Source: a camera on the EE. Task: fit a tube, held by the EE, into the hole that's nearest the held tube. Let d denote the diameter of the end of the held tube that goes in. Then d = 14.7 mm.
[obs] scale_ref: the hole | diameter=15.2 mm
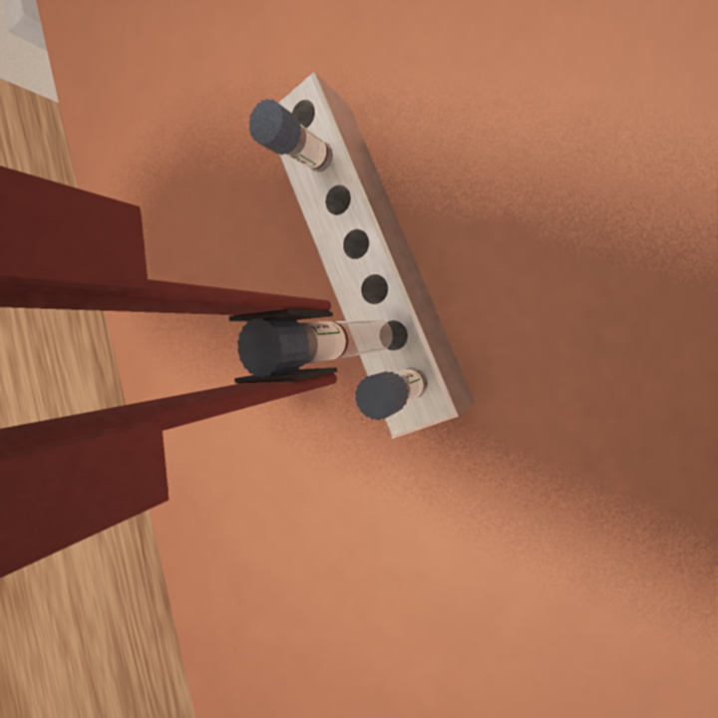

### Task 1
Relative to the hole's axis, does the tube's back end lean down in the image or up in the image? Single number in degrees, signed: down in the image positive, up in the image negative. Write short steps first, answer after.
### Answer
Tip at (379, 335)
50 mm back along its center line: (316, 342)
If it were straight, that would be at (323, 340)
The difference has a component of 1.4 px down in the image
At about 2.74 px/mm, that's 1.4 / 2.74 = 0.5 mm
Its back end leans asin(0.5 / 50) = 1° that way, so its tip points up in the image
Answer: 1
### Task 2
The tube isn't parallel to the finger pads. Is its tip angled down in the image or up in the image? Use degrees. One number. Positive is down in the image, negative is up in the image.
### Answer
-1
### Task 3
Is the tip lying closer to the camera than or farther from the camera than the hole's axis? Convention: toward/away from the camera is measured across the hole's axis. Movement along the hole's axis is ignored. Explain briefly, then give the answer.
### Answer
Tip at (379, 335), hole at (393, 335)
Gap along the axis ≈ 14.3 mm
Pushed straight in, it lands at (391, 334)
Its miss has a component of 2.2 px farther from the camera
Scale that way ≈ 1.87 px/mm
Offset = 2.2 / 1.87 = 1.2 mm
Answer: farther
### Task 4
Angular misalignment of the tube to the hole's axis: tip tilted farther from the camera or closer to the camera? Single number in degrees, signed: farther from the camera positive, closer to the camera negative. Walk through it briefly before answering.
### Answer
If it were straight, the tube would be seen about 24° from end-on
It's seen about 28° from end-on
Its back end leans 28 - 24 = 4° farther from the camera, so its tip points closer to the camera
Answer: -4
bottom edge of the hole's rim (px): (394, 350)
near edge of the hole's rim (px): (407, 334)
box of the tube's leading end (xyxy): [367, 321, 392, 349]
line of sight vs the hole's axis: 22°
